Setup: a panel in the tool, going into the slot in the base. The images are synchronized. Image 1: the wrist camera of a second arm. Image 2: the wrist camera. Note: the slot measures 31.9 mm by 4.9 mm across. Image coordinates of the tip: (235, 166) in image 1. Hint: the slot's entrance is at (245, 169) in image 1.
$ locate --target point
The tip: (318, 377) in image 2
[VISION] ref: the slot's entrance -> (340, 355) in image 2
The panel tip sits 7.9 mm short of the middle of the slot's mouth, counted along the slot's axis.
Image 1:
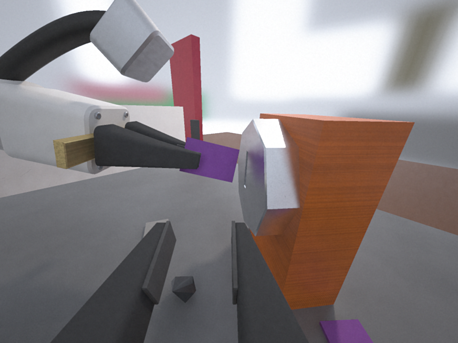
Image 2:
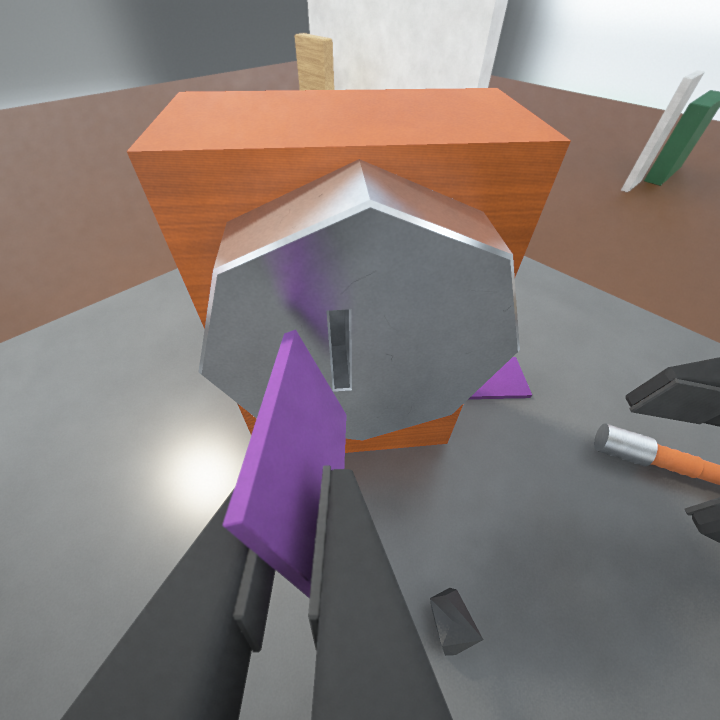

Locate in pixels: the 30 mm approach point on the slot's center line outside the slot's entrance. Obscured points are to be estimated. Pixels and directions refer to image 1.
(211, 170)
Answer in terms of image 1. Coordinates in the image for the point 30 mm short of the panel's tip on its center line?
(202, 158)
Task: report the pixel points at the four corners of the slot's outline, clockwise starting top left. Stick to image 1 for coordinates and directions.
(246, 151), (247, 152), (245, 187), (244, 185)
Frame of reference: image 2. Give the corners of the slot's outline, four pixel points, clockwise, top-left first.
(329, 312), (349, 311), (350, 389), (334, 390)
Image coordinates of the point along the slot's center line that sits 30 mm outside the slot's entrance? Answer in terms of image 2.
(350, 456)
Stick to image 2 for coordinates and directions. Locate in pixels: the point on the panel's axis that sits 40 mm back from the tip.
(295, 527)
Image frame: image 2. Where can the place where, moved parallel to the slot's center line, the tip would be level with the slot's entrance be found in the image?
(317, 354)
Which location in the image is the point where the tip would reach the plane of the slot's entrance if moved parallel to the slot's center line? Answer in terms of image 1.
(244, 166)
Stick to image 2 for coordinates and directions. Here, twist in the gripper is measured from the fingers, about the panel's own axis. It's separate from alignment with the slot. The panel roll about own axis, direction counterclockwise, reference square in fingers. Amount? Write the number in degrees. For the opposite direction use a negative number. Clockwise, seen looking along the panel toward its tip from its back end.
22
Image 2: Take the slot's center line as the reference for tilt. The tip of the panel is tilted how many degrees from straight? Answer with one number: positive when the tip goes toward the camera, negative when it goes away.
-13°
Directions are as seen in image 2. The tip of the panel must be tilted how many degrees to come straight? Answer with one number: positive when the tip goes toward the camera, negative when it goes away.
+13°
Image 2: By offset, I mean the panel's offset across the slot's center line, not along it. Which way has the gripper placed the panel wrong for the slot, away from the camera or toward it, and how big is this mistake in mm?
Toward the camera, 1.0 mm.
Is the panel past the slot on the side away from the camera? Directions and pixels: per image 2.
No
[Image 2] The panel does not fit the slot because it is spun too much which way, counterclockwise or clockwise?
counterclockwise
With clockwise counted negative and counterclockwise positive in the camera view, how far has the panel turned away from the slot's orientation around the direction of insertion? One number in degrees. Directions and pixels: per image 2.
+22°
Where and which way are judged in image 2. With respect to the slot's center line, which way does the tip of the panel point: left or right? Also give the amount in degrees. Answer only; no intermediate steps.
Right, 6°
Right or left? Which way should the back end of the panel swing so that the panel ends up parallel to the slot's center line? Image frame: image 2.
Right
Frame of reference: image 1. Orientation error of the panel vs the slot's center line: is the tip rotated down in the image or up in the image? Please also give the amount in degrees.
Down, 14°
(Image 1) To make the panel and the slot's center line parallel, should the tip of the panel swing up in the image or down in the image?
Up
